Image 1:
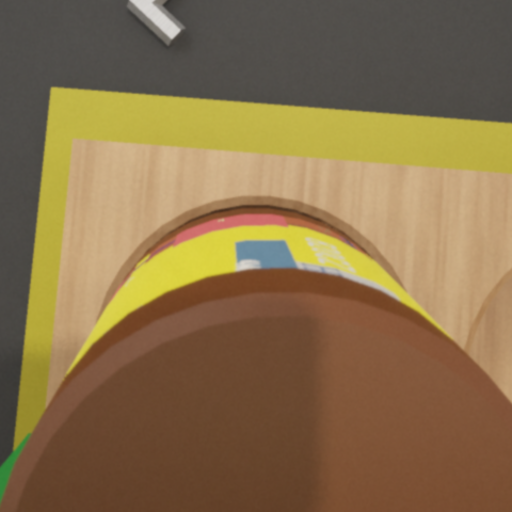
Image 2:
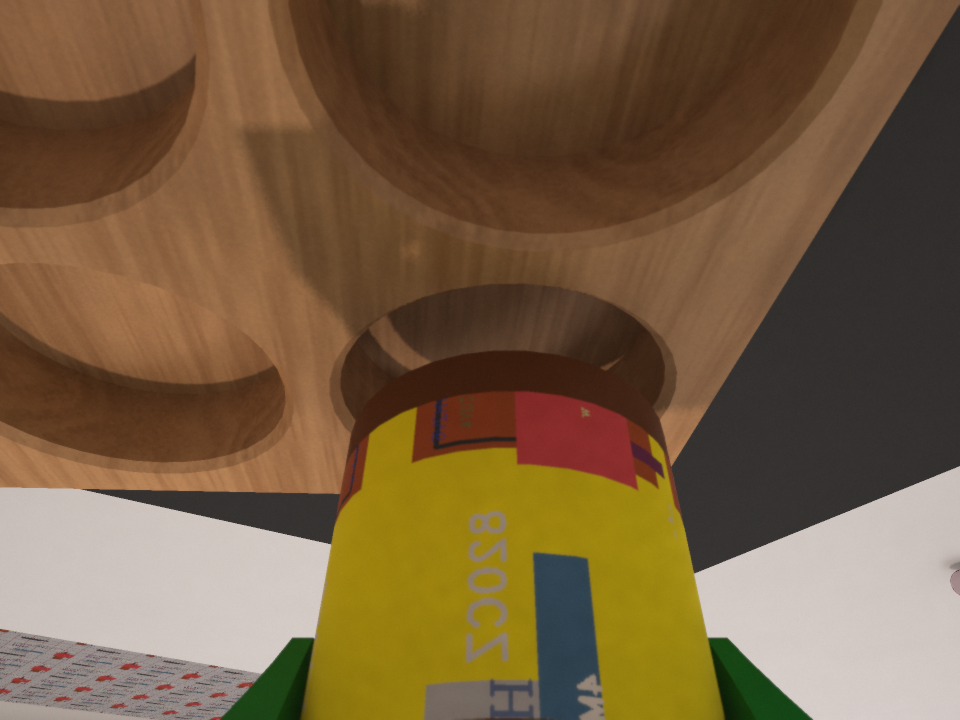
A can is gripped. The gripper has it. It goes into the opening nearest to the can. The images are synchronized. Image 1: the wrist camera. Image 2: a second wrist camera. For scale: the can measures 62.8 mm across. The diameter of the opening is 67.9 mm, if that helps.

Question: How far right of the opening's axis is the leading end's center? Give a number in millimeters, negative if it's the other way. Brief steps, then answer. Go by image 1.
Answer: Leading end at [255, 361], opening at [256, 362]
Gap along the axis ≈ 10.6 mm
Pushed straight in, it lands at [254, 351]
Its miss has a component of 1.8 px left
Scale that way ≈ 4.64 px/mm
Offset = 1.8 / 4.64 = 0.4 mm
Answer: -0.4

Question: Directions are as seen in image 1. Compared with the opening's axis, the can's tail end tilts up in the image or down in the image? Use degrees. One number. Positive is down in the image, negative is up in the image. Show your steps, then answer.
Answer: Leading end at [255, 361]
50 mm back along its center line: [269, 480]
If it were straight, that would be at [258, 438]
The difference has a component of 43.3 px down in the image
At about 7.55 px/mm, that's 43.3 / 7.55 = 5.7 mm
Its tail end leans asin(5.7 / 50) = 7° that way, so its leading end points up in the image
Answer: 7

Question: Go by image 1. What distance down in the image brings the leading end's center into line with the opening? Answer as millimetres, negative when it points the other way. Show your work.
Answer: Leading end at [255, 361], opening at [256, 362]
Gap along the axis ≈ 10.6 mm
Pushed straight in, it lands at [254, 351]
Its miss has a component of 11.3 px up in the image
Scale that way ≈ 4.74 px/mm
Offset = 11.3 / 4.74 = 2.4 mm
Answer: 2.4
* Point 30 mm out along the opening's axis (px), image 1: [258, 398]
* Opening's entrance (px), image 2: [502, 401]
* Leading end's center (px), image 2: [506, 450]
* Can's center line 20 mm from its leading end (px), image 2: [507, 539]
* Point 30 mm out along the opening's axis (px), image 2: [508, 536]
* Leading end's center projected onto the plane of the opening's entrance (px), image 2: [504, 407]
